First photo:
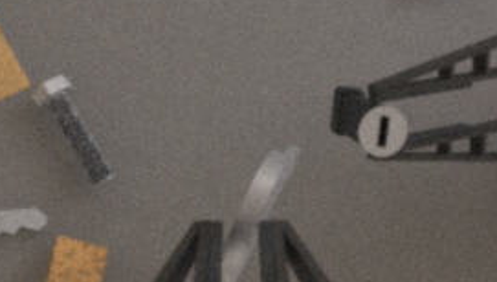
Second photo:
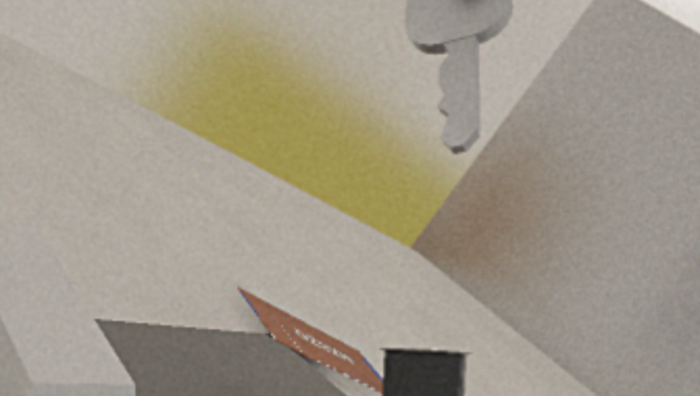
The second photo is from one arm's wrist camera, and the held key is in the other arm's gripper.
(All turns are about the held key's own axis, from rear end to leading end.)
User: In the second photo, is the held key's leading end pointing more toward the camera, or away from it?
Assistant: Toward
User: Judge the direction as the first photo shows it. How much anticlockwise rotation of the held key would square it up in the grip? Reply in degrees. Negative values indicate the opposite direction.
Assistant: +22
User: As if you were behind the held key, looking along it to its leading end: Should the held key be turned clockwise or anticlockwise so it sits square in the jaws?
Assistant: Anticlockwise
